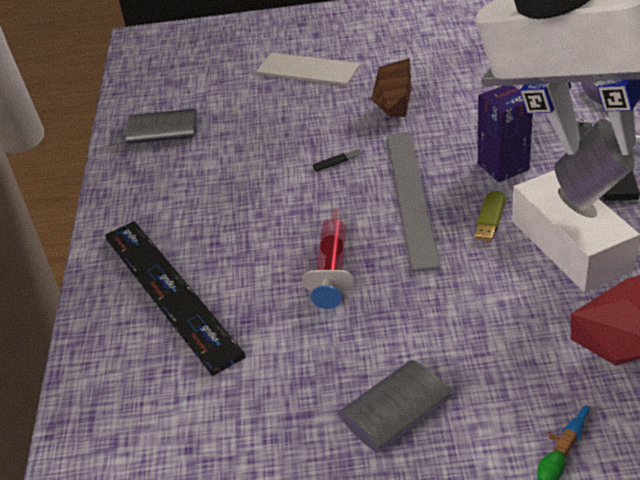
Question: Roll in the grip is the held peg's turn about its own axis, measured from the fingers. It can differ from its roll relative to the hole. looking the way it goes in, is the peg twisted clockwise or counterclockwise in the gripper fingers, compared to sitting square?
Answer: clockwise
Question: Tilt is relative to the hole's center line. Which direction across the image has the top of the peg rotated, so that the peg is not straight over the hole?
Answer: Right
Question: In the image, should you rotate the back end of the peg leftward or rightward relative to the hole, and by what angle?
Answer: Leftward, 25°
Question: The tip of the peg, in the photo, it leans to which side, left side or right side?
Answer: left
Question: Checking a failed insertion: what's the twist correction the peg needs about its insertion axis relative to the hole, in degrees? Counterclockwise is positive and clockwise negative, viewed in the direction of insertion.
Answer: -3°
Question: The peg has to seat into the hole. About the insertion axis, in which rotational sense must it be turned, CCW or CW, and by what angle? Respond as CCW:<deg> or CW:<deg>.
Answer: CW:3
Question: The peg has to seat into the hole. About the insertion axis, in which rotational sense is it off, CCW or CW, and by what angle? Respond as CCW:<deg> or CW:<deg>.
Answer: CCW:3
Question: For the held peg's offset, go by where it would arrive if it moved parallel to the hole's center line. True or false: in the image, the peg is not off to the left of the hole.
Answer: False
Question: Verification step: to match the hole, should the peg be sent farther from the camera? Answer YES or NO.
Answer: YES
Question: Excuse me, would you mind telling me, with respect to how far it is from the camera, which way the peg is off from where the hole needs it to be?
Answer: Too near the camera
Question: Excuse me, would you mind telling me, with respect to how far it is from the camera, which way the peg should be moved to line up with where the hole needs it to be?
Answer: Farther from the camera
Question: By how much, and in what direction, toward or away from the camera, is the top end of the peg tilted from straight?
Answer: 19° toward the camera
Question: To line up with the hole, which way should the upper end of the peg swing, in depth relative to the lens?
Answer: Away from the lens
